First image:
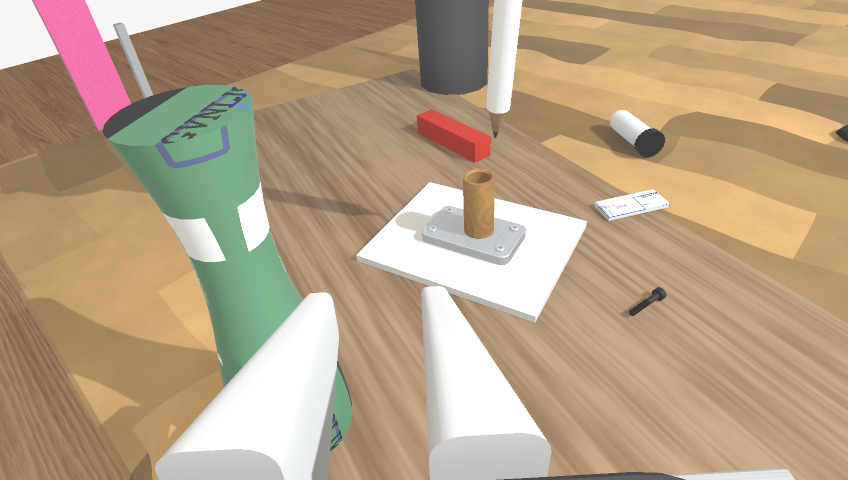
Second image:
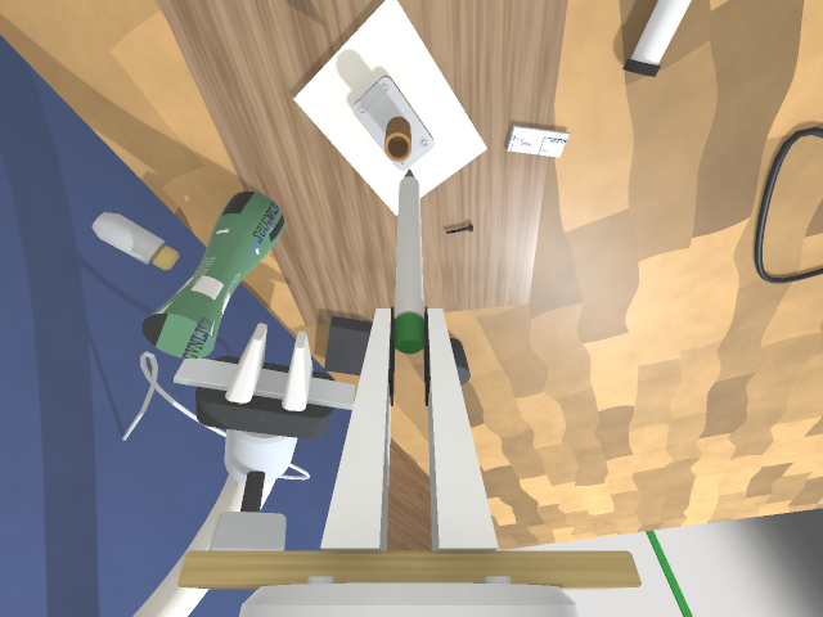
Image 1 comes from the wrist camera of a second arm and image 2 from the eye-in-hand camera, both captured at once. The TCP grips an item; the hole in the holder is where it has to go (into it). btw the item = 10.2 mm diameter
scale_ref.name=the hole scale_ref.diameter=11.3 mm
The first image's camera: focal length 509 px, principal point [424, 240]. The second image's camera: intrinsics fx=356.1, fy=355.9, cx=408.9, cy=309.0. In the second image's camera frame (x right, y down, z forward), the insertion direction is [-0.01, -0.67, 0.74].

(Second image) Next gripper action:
Swing the item's back end 9° toward the camera, pivoting on its leading end. Shift the item 6 mm left and 4 mm toward the camera. Then push it straight in.
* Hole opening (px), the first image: [478, 176]
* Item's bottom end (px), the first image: [495, 137]
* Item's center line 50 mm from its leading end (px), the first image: [505, 28]
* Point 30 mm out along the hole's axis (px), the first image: [478, 118]
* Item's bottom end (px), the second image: [409, 169]
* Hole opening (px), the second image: [397, 147]
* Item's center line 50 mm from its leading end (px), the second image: [409, 230]
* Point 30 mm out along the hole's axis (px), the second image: [397, 167]
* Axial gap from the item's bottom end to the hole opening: 21 mm
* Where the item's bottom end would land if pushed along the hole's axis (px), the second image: [409, 155]
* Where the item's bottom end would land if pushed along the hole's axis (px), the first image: [494, 177]

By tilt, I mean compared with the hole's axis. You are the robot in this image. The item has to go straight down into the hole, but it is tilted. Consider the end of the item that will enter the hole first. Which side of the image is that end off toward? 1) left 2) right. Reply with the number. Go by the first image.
1

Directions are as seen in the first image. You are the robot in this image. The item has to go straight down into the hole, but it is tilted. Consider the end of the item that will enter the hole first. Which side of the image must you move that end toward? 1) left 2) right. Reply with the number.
2
